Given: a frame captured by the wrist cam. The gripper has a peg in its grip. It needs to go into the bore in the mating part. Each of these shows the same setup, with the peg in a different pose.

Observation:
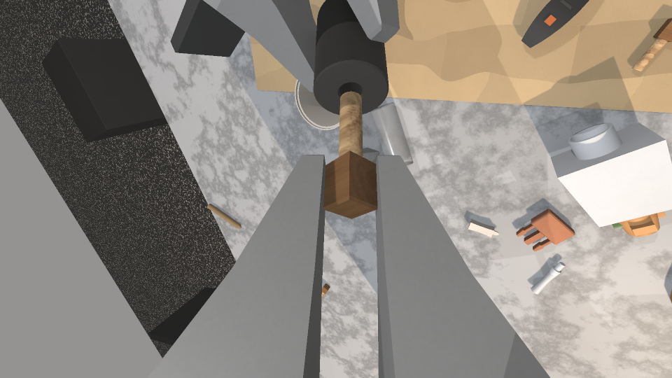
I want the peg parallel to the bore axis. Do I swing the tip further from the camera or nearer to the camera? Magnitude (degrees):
Further, 0.1°
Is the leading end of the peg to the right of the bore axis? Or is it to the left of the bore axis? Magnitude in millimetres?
0.0 mm
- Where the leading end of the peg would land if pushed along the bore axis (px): [350, 92]
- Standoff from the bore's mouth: 2.4 mm

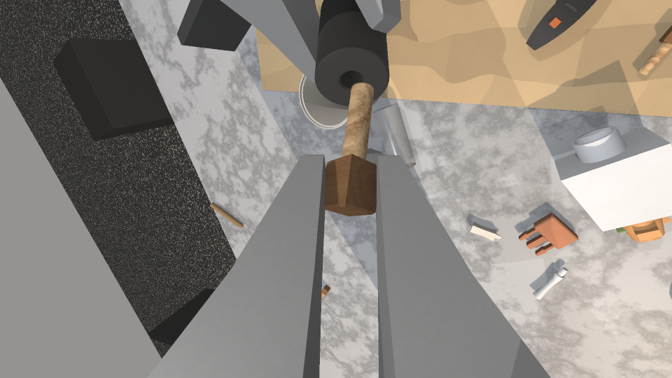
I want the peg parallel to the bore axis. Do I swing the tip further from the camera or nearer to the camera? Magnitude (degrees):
Further, 11.8°
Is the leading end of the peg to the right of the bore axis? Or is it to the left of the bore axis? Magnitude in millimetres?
Right, 2.6 mm
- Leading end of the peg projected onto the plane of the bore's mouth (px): [362, 72]
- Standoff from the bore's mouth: 5.8 mm

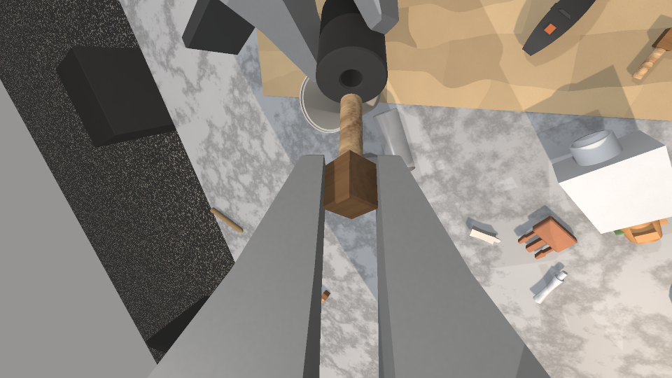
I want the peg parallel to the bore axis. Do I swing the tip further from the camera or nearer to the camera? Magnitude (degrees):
0.0°
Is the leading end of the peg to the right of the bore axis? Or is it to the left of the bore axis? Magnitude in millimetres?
0.0 mm
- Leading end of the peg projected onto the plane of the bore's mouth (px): [351, 79]
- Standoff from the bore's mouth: 7.9 mm

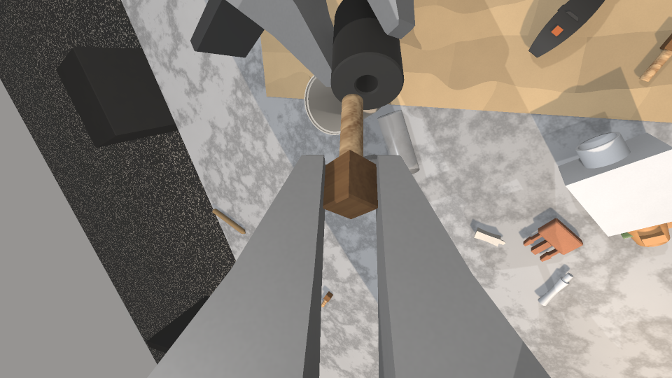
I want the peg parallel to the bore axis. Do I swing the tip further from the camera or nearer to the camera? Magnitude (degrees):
Nearer, 0.3°
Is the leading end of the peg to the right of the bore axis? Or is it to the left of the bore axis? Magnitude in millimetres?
Left, 3.7 mm
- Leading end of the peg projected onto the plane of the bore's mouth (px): [352, 85]
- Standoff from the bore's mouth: 6.1 mm

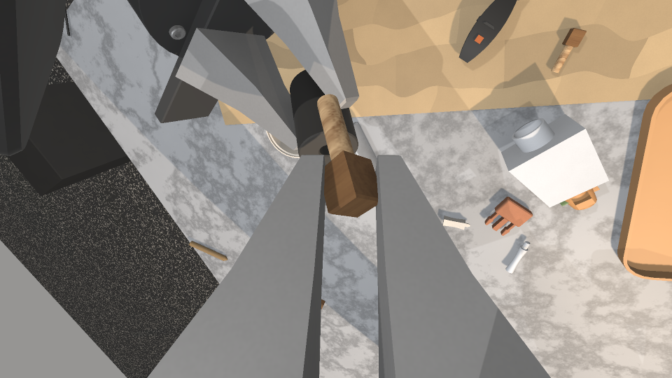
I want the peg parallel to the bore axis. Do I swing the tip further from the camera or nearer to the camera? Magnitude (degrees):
Further, 0.3°
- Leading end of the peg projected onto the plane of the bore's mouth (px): [327, 101]
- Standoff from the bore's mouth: 0.3 mm

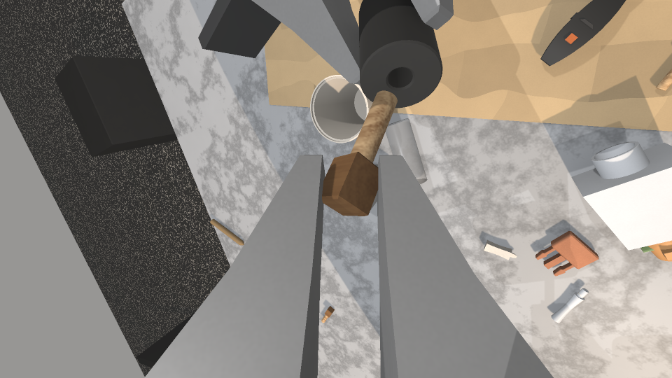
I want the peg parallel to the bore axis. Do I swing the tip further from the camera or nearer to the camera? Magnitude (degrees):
Further, 4.8°
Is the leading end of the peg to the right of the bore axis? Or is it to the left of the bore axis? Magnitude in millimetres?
Left, 3.6 mm
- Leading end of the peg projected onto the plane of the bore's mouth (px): [386, 92]
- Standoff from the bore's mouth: 2.4 mm

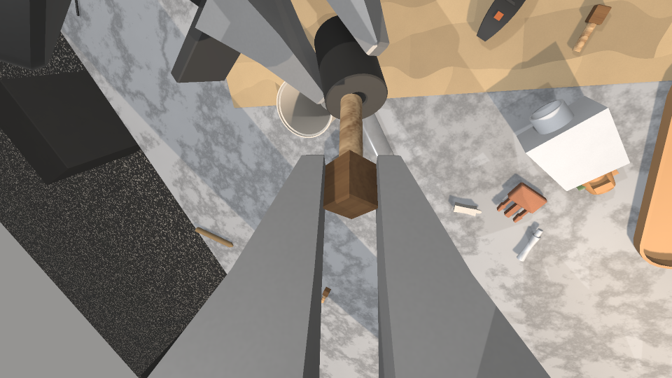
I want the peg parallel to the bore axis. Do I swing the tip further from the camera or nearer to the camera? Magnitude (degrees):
Nearer, 3.5°
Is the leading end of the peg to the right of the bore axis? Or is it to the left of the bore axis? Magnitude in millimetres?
Left, 1.5 mm
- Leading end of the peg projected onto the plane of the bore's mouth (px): [344, 74]
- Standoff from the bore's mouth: 10.0 mm

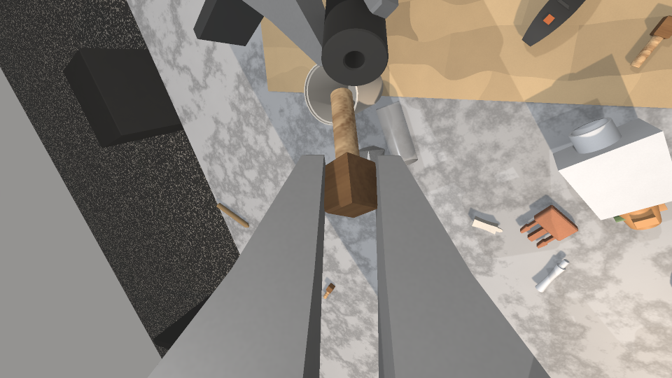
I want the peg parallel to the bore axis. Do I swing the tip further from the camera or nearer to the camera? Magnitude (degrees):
Further, 6.6°
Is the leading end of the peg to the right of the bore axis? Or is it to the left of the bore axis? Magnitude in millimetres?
Left, 3.3 mm
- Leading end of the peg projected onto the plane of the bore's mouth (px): [342, 49]
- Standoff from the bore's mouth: 17.4 mm
